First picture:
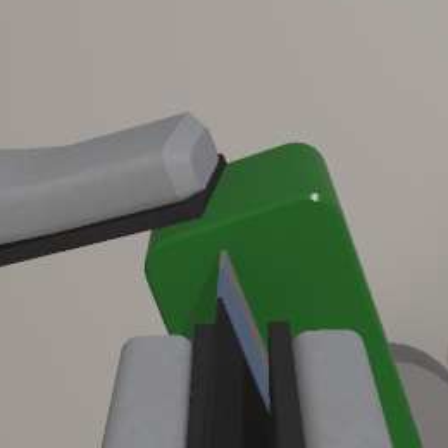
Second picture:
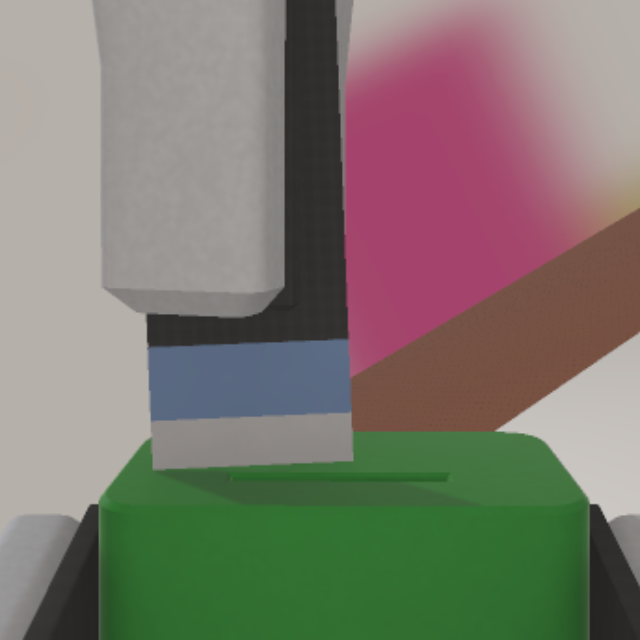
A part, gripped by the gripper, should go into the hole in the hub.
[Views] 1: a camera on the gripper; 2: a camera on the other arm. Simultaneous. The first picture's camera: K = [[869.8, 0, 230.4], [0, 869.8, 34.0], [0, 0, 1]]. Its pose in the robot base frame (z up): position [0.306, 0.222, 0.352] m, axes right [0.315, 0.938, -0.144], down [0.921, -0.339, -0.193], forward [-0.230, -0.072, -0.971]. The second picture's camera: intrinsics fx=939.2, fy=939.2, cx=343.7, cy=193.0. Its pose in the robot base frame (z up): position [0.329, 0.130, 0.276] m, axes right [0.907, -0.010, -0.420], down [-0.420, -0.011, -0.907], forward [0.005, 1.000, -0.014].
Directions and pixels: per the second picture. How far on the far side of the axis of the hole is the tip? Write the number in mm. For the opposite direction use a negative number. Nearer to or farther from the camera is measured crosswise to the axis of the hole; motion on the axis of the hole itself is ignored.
2

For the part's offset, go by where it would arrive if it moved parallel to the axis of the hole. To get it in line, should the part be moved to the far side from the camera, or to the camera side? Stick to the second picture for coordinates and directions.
To the camera side, 2 mm.

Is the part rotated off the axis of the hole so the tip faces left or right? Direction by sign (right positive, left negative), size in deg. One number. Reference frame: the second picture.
2

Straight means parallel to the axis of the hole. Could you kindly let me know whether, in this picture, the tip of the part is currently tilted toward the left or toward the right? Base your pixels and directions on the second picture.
The tip is tilted toward the right.

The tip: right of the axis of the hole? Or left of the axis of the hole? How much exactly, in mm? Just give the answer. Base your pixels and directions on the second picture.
7 mm left

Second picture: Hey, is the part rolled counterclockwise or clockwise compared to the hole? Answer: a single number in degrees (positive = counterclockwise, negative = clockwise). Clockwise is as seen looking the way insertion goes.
1

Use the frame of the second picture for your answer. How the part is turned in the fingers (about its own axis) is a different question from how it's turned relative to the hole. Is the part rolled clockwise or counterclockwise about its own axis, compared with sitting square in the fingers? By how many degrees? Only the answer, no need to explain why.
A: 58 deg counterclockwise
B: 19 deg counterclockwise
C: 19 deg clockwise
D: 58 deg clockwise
B
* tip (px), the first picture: [251, 319]
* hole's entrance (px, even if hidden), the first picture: [257, 378]
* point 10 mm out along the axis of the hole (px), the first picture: [260, 442]
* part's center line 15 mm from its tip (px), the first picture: [250, 406]
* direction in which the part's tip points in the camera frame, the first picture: [0.03, -0.18, 0.98]
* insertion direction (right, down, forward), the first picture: [0.00, -0.21, 0.98]
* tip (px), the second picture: [253, 464]
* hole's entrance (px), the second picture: [339, 476]
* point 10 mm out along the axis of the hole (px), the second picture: [339, 352]
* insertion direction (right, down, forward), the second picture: [0.00, 1.00, 0.01]
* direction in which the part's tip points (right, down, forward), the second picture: [0.04, 1.00, 0.03]
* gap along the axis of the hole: 0 mm
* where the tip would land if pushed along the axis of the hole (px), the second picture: [253, 470]
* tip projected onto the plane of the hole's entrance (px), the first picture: [251, 317]

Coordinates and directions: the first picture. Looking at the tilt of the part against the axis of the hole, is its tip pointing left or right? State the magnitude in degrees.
2 deg right

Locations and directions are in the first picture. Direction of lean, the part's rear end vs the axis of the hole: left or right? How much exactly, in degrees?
2 deg left
